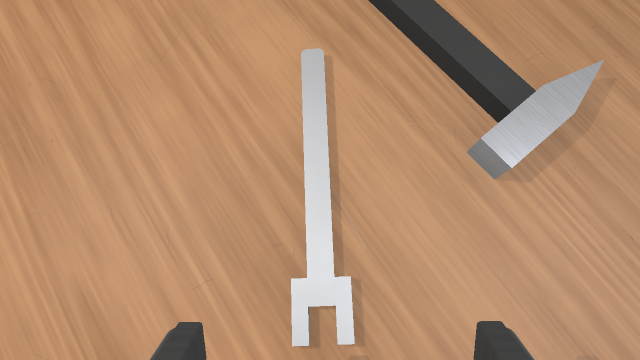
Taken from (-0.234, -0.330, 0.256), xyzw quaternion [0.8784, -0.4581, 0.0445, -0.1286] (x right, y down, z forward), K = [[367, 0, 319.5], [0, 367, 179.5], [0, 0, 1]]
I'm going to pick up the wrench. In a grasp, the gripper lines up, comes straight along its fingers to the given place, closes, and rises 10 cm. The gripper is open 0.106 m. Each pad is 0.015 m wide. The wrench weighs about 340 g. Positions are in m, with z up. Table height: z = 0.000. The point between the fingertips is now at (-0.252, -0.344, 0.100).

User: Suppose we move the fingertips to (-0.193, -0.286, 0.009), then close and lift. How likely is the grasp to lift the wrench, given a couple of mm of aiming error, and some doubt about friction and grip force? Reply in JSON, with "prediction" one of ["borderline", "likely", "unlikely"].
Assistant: {"prediction": "likely"}
